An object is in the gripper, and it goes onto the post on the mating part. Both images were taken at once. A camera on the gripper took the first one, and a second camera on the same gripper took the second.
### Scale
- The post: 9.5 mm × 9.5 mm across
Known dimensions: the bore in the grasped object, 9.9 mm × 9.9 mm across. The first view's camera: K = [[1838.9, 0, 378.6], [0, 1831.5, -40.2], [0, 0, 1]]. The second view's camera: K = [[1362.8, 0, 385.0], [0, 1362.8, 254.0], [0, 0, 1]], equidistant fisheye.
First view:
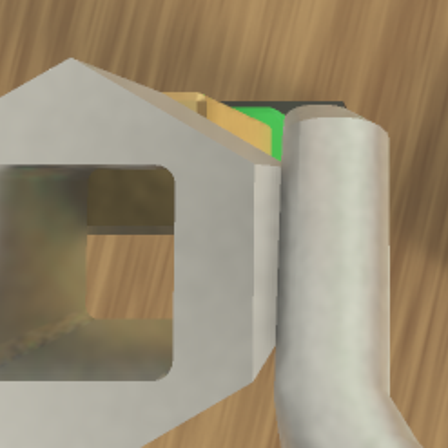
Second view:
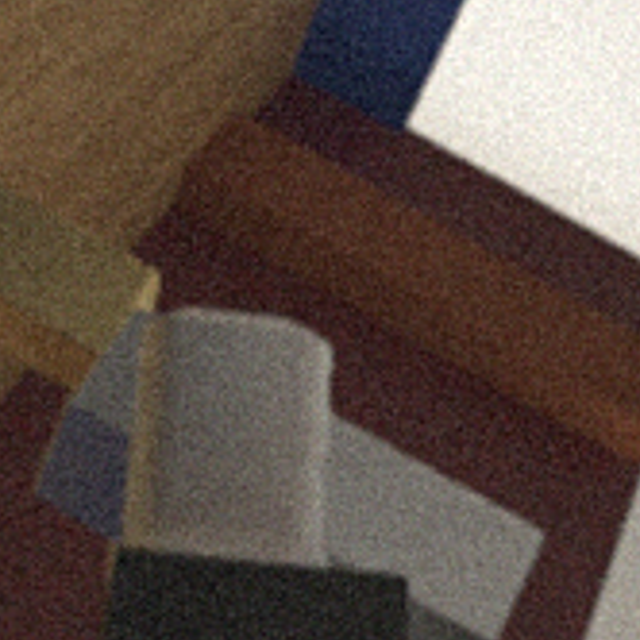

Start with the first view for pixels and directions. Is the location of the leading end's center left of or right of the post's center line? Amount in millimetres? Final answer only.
Right, 1.9 mm

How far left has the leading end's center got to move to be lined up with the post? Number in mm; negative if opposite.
1.9

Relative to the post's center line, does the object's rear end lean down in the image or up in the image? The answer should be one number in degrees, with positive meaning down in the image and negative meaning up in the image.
0.0

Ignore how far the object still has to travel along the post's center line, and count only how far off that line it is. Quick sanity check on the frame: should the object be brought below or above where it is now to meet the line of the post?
Above
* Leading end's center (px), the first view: (161,243)
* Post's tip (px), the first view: (133,162)
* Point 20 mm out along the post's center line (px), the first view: (86,160)
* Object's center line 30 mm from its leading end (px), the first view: (90,264)
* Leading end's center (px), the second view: (95,399)
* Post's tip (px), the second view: (128,340)
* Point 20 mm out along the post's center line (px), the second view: (335,460)
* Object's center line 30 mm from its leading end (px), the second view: (409,580)
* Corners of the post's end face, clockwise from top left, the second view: (159,280), (149,328), (99,399), (105,354)
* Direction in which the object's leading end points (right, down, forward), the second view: [-0.87, -0.49, 0.05]
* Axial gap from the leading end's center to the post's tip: 0.2 mm
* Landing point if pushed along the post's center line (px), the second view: (93,398)
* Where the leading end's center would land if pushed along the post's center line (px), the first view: (161,243)
